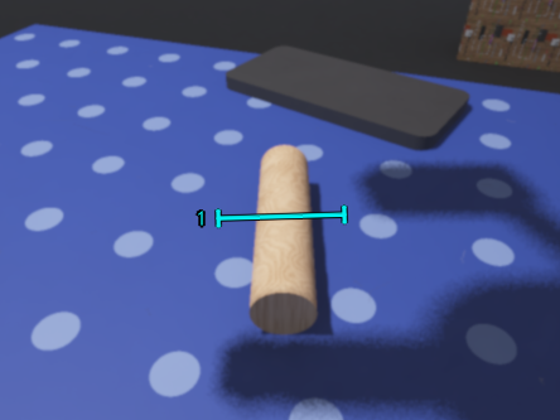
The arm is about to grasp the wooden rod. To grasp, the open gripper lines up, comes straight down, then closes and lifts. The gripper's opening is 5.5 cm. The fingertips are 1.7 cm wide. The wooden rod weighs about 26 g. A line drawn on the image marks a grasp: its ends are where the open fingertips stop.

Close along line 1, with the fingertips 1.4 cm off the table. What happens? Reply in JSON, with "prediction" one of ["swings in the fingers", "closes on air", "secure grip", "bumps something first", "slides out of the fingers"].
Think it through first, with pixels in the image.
Open fingertips: (218, 218) and (344, 214)
Way in: clear.
The fingers overlap it by 1.0 cm from their tips.
Width at the pads: 2.3 cm
Once gripped, the pads press on it about 15° from head-on.
Weight: about 26 g
Center of mass: (283, 226), 0.4 cm horizontally from the middle of where it's gripped
The pads can hold that.
Answer: {"prediction": "secure grip"}
